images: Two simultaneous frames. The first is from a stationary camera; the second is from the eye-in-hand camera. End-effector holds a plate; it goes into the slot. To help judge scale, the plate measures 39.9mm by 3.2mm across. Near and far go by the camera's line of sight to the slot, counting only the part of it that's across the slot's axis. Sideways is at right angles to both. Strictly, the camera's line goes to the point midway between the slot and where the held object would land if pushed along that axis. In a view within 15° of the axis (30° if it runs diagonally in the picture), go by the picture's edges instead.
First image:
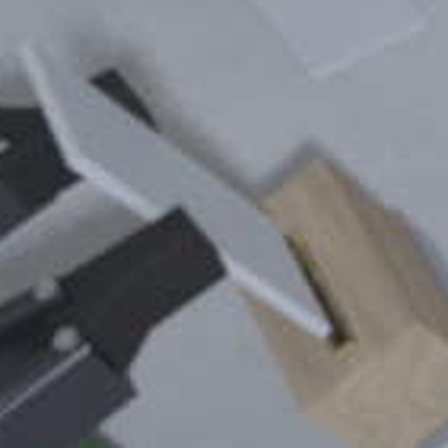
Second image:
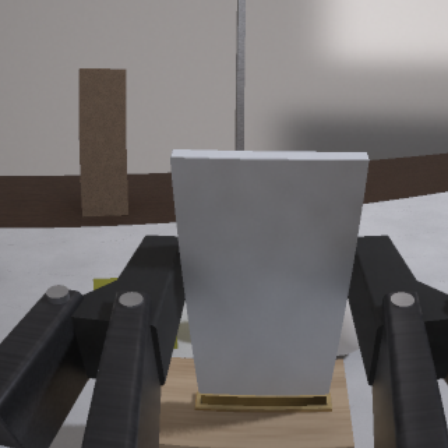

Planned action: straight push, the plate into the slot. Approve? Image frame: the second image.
Yes. It's lined up and straight, so push it straight in.
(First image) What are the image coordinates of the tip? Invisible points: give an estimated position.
(297, 278)
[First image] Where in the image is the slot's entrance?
(312, 289)
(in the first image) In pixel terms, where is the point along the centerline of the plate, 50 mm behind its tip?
(165, 183)
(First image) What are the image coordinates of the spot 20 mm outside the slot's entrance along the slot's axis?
(263, 254)
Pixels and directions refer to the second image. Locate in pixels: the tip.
(263, 391)
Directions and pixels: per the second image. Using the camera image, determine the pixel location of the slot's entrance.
(263, 401)
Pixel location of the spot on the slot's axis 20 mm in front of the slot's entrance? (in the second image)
(264, 368)
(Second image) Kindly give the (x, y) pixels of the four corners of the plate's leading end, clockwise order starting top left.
(199, 385), (327, 386), (328, 394), (198, 393)
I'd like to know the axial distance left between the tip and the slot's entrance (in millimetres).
6.5 mm
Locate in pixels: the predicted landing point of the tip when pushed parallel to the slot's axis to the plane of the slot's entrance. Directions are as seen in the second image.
(263, 401)
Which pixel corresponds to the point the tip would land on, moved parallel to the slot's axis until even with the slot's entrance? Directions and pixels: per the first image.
(312, 289)
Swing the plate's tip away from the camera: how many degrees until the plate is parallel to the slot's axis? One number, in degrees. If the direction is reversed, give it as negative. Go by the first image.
-0.1
